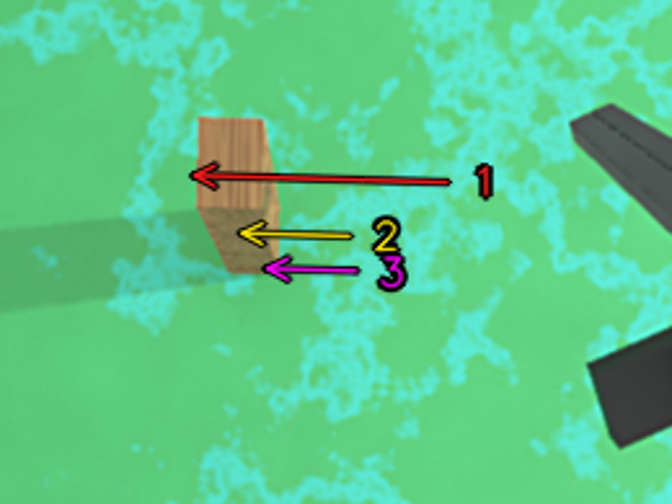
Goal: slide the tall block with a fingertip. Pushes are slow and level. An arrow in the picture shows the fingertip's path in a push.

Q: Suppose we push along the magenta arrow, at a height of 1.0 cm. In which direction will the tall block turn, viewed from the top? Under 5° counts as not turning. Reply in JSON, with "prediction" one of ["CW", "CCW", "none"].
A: {"prediction": "CW"}
